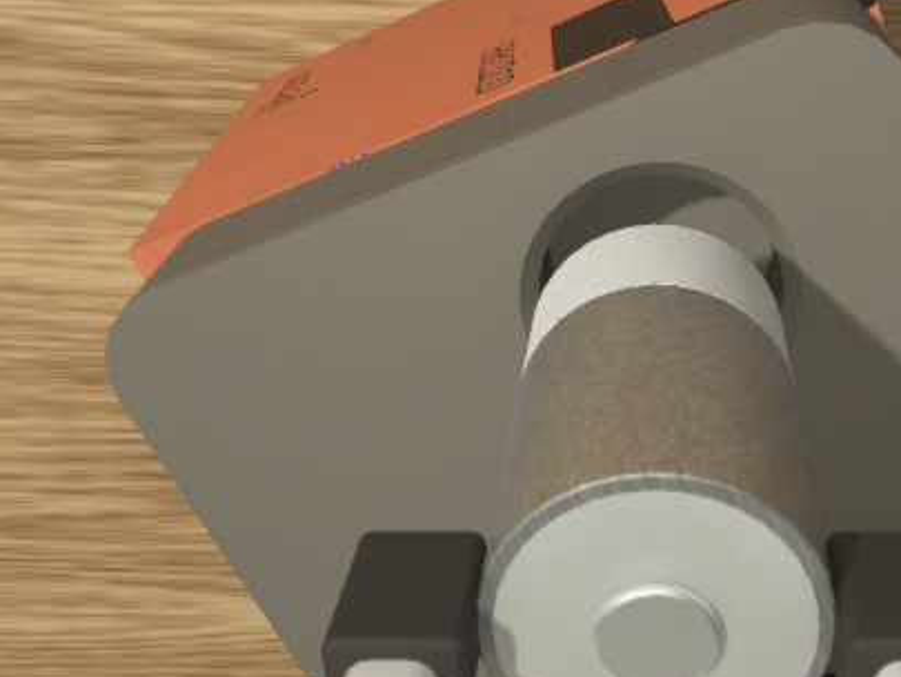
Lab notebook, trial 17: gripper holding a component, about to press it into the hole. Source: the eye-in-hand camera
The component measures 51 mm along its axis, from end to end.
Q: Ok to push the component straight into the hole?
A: Yes. It's lined up and straight, so push it straight in.
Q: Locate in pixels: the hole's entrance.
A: (661, 302)
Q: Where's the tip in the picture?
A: (657, 344)
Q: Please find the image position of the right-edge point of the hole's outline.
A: (784, 301)
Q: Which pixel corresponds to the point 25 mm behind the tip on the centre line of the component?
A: (656, 462)
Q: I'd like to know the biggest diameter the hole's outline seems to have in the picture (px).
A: 247
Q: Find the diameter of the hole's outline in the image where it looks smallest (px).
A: 230
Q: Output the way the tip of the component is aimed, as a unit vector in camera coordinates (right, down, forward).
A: [0.00, -0.52, 0.86]
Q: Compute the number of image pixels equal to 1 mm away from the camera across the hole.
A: 8.4
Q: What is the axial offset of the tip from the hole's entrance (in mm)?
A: 11.8
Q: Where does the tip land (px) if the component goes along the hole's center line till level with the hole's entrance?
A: (657, 300)
